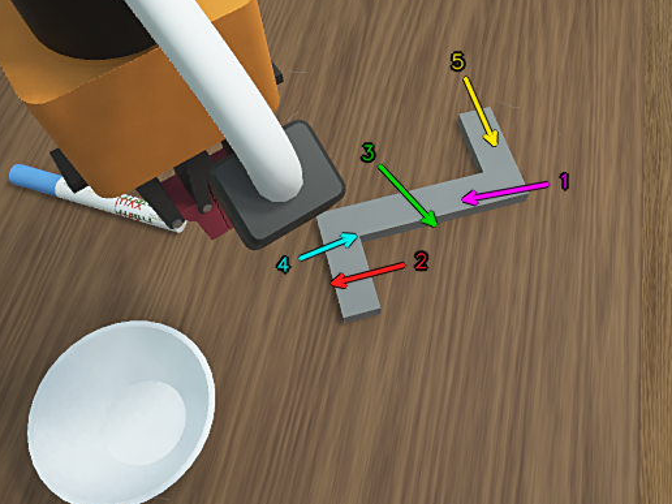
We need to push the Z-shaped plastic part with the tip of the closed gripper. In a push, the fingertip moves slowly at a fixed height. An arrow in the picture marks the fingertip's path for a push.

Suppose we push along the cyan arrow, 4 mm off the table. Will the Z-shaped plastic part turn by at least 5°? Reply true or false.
false
